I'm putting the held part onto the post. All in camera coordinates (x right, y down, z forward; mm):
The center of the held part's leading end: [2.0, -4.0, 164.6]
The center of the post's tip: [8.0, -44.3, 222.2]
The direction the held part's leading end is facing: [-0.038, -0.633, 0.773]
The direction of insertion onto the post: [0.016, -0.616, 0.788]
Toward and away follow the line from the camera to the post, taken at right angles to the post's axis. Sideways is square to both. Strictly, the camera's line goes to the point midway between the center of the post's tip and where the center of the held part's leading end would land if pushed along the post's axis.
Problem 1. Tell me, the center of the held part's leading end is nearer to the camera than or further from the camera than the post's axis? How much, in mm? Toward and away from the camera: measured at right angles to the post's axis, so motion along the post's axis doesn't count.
nearer, 4 mm
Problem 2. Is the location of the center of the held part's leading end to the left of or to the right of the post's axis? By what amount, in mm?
left, 5 mm
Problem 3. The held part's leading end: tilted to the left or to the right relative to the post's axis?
left
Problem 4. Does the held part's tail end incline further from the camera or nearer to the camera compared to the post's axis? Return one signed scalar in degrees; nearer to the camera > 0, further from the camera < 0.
-1
